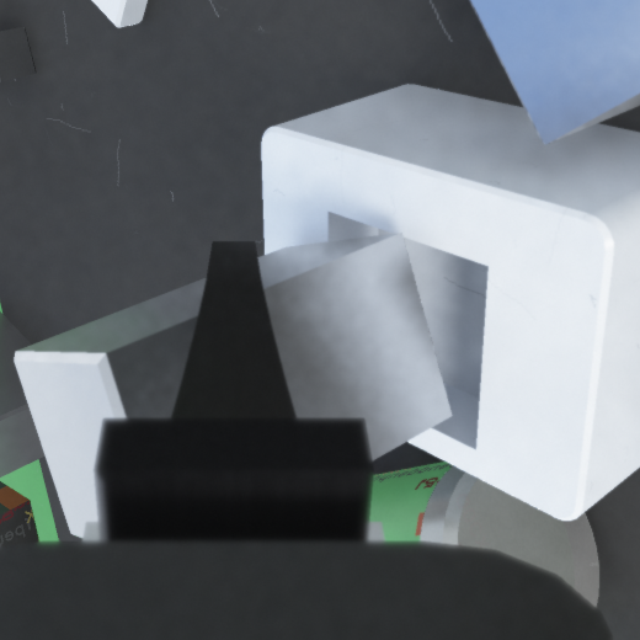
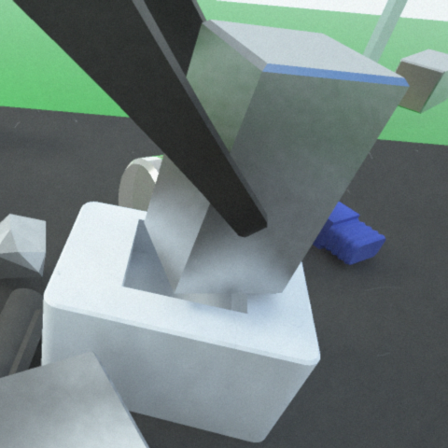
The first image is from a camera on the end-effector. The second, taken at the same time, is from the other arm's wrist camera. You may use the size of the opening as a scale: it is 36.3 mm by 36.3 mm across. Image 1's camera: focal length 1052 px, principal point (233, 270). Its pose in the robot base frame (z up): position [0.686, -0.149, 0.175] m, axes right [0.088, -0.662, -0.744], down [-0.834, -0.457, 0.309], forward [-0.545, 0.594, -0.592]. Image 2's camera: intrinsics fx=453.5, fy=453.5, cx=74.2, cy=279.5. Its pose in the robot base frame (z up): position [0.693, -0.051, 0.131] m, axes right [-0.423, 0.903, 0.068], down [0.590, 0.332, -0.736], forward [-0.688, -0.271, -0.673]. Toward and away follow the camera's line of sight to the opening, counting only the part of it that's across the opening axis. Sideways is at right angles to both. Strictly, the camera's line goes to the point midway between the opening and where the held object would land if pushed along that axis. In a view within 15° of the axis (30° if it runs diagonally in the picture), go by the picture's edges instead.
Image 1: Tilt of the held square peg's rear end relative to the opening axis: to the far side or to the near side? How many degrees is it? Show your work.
If it were straight, the held square peg would be seen about 48° from end-on
It's seen about 52° from end-on
Its rear end leans 52 - 48 = 4° to the far side, so its leading end points to the near side
Answer: far side, 4°

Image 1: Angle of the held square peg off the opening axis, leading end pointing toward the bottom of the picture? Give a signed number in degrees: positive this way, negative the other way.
+2

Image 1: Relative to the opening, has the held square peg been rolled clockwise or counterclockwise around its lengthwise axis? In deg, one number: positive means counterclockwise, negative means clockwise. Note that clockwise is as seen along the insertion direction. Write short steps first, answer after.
Across its leading end, its midline runs from (345, 244) to (390, 402)
Matched to the opening, that would run from (368, 248) to (368, 395)
So it's rolled about 22° counterclockwise
Answer: +22

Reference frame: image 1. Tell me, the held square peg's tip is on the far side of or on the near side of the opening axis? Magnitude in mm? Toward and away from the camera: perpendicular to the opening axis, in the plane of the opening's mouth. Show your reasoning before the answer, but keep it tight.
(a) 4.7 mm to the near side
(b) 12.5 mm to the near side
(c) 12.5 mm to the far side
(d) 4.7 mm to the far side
Image 1: leading end at (368, 324), opening at (400, 327)
Image 2: leading end at (207, 258), opening at (187, 261)
Let g be the gap along the axis, d the offset away from image 1's camera, and s the offset downward in image 1
s ≈ -3.3 mm
In image 1 it looks 4.9 mm out along the axis: 0.73 g + 0.68 d + 0.01 s = 4.9
In image 2 it looks 5.6 mm across the axis (right is positive): 0.69 d - 0.72 s = 5.6
Solving: g = 2.4 mm, d = 4.7 mm
Answer: d

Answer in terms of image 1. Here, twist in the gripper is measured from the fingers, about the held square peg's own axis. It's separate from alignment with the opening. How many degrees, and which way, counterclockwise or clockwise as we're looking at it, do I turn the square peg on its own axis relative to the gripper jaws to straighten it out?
27 degrees clockwise

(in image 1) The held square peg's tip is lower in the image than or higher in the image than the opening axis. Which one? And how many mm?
higher, 3.3 mm

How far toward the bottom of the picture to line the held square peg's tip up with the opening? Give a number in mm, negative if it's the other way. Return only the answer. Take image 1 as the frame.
+3.3
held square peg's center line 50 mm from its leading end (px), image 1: (145, 427)
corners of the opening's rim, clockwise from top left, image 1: (328, 211), (488, 266), (476, 450), (328, 377)
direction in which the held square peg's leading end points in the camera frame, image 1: [0.78, -0.30, 0.54]
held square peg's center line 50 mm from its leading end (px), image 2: (276, 98)
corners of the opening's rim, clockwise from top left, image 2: (138, 218), (243, 239), (247, 313), (121, 286)
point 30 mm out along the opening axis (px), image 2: (213, 177)
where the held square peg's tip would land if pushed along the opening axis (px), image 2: (205, 264)
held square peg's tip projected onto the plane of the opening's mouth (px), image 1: (376, 320)

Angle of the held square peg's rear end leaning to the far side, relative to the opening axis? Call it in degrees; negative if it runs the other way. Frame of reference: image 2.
+2

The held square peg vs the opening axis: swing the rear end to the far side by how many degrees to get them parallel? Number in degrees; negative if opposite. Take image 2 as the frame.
-2

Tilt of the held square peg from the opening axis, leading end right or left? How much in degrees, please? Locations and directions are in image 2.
left, 4°

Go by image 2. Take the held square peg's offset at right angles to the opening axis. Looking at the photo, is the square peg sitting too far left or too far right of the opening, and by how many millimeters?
Too far right, 5.6 mm

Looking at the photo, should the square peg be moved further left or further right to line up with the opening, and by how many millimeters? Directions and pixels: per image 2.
Further left, 5.6 mm
